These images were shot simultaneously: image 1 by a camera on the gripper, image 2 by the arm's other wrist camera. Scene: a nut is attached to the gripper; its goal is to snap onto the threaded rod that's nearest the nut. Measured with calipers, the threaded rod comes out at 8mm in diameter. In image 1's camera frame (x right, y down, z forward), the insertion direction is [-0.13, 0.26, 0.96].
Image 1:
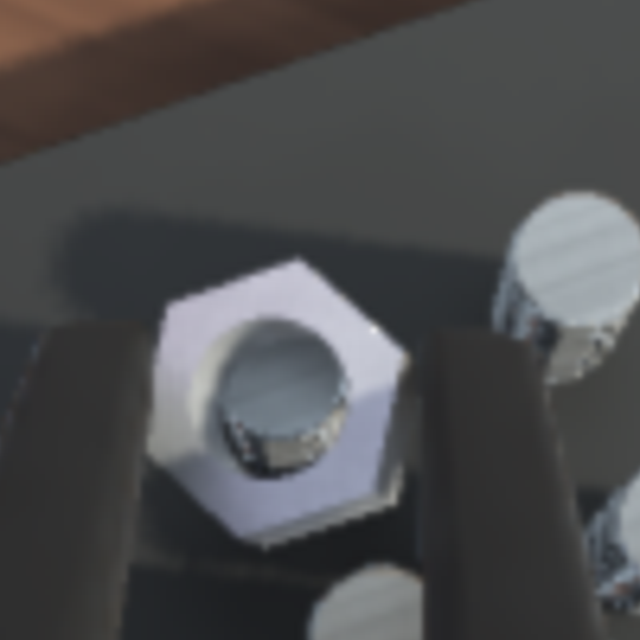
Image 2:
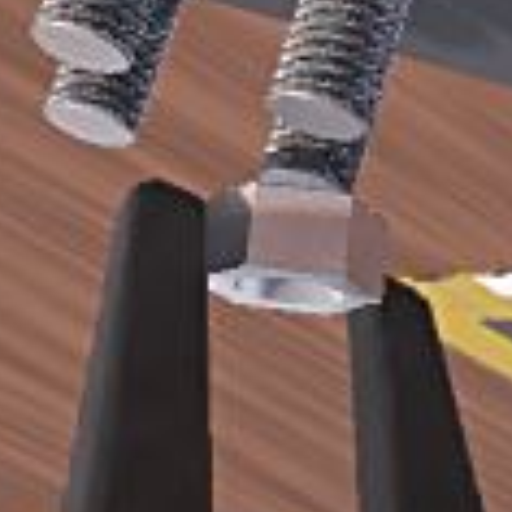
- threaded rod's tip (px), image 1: (279, 366)
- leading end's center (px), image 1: (296, 414)
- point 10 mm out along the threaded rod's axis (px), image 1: (272, 337)
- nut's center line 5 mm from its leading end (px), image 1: (276, 402)
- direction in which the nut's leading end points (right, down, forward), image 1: [0.05, 0.25, 0.97]
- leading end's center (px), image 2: (297, 207)
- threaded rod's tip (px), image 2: (304, 189)
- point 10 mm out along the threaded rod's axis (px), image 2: (268, 303)
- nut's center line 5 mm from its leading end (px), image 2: (290, 268)
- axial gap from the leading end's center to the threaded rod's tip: 0.003 m
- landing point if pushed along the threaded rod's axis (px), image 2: (307, 176)
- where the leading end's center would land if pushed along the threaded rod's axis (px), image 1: (298, 420)

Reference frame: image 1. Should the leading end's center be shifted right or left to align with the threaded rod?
left

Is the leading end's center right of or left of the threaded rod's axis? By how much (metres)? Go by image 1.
right, 0.001 m

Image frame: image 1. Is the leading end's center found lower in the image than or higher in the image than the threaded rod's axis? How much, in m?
lower, 0.003 m

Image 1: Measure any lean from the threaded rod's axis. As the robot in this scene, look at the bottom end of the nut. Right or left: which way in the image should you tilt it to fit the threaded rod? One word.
left

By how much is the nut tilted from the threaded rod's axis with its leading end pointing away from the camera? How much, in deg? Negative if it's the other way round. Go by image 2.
-3

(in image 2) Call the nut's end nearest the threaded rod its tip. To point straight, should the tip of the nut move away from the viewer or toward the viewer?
away
